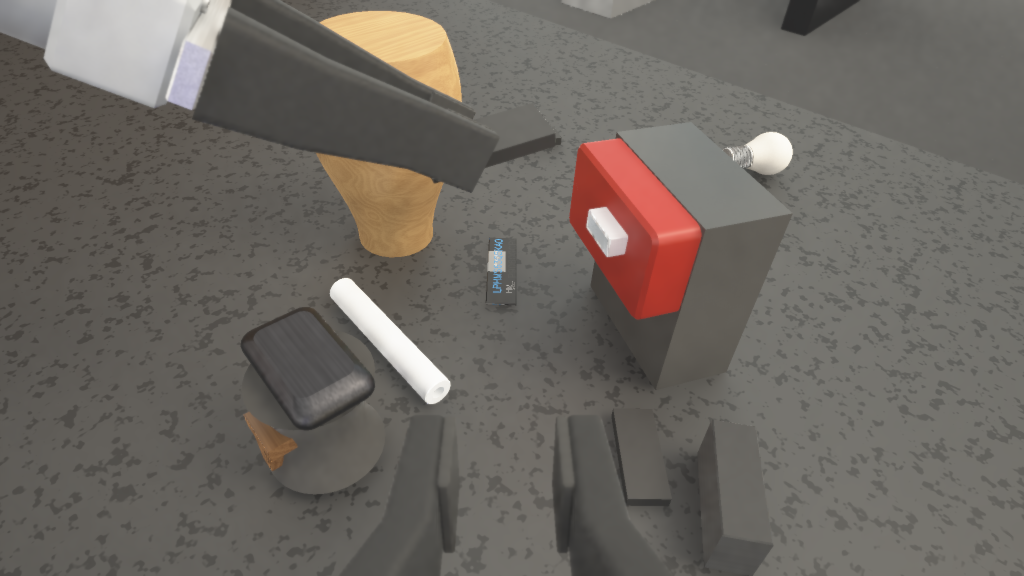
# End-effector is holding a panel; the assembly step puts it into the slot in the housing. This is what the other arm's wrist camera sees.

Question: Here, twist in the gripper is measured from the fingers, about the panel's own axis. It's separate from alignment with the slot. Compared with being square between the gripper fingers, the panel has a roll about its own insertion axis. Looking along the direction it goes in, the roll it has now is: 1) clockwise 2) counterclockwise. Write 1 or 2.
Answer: 1
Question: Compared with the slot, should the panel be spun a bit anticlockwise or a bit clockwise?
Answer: anticlockwise
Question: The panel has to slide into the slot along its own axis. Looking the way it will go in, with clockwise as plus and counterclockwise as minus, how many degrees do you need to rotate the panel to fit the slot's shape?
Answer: -9.1°
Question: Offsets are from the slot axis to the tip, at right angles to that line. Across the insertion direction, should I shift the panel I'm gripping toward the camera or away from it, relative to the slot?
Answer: I should shift it away from the camera.
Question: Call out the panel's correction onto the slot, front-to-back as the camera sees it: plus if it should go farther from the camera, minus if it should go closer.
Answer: +34.6 mm
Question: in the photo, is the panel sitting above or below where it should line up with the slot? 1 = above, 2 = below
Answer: 1
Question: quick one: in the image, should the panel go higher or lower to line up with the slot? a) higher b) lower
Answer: b
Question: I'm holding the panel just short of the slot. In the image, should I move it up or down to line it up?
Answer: down
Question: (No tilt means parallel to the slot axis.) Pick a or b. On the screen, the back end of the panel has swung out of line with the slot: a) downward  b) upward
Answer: a
